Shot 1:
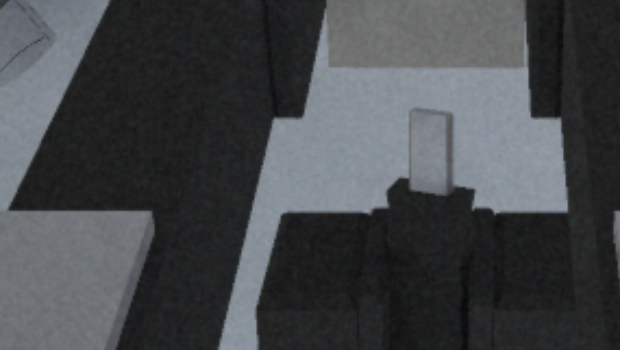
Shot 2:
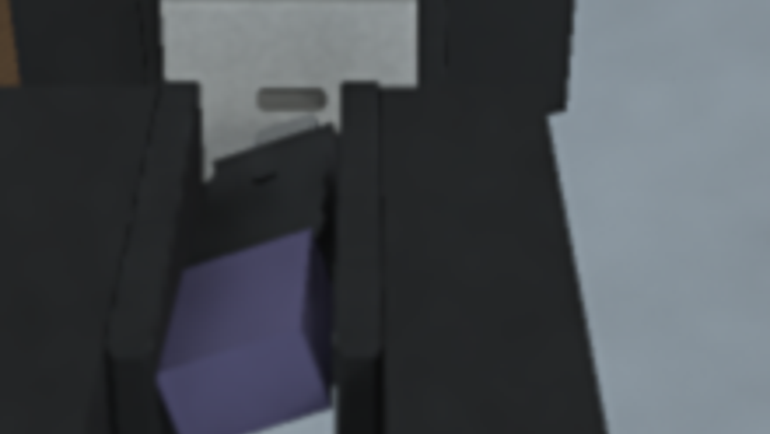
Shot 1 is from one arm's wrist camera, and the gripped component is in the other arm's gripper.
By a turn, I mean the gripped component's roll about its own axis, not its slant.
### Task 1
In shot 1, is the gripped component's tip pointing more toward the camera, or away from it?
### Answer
Toward

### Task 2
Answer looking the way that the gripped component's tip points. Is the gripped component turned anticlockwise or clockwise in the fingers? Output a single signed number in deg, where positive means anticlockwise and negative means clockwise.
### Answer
19

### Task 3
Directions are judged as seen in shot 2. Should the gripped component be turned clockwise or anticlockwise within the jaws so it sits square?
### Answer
Clockwise

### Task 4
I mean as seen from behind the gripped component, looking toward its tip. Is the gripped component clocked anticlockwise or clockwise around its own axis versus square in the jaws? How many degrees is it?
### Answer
Anticlockwise, 19°

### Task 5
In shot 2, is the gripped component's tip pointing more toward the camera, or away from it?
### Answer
Away
